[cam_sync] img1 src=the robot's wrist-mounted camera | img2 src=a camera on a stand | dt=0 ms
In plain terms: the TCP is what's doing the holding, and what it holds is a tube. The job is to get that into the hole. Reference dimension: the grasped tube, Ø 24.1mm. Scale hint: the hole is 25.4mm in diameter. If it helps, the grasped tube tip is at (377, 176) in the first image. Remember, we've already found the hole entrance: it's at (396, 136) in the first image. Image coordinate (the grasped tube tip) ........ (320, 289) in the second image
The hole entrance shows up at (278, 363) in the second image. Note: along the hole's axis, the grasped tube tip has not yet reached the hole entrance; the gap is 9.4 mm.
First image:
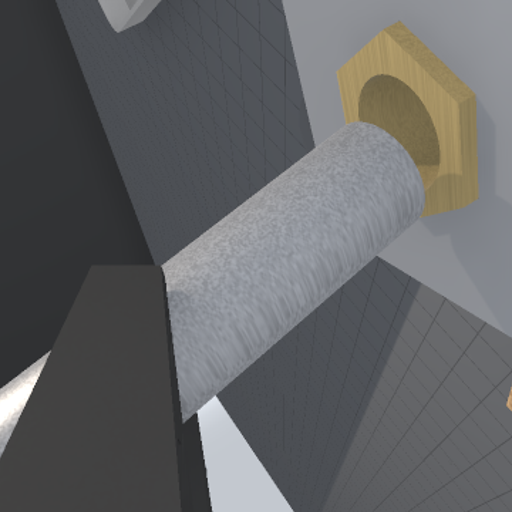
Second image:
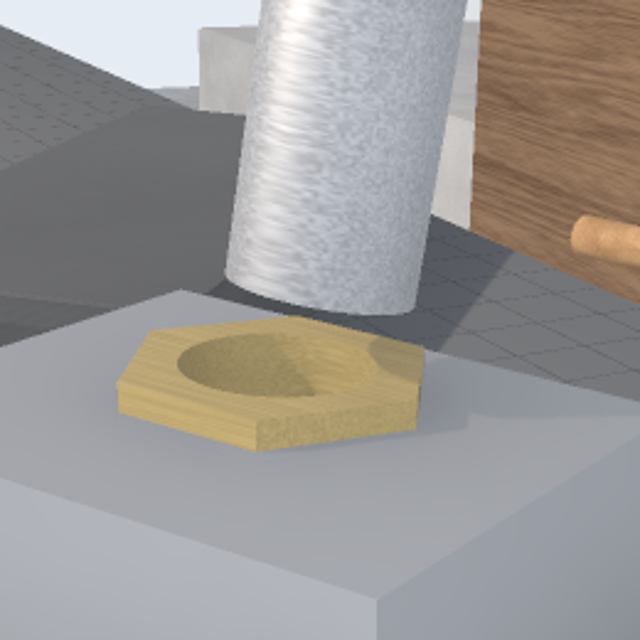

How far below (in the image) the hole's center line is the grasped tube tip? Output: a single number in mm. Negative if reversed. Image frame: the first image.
5.2
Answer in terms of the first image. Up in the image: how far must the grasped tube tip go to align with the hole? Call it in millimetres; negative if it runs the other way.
5.2
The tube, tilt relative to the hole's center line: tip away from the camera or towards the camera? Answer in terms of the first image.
Away
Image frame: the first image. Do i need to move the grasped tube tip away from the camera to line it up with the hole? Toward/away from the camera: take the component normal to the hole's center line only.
Yes
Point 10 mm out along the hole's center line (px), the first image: (358, 158)
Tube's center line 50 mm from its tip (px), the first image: (189, 330)
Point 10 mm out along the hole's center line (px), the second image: (278, 287)
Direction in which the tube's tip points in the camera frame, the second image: [-0.19, 0.92, 0.34]
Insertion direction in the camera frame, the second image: [-0.07, 0.90, 0.43]
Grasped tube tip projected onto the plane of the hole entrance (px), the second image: (319, 359)
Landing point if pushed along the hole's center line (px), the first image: (413, 155)
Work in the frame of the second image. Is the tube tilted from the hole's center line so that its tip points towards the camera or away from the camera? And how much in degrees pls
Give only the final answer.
Towards, 4 degrees
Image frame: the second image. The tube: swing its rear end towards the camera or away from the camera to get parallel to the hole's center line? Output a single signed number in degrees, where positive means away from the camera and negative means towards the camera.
-4
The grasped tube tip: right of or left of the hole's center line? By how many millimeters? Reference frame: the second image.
Right, 5.3 mm
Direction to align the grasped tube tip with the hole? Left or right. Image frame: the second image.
Left
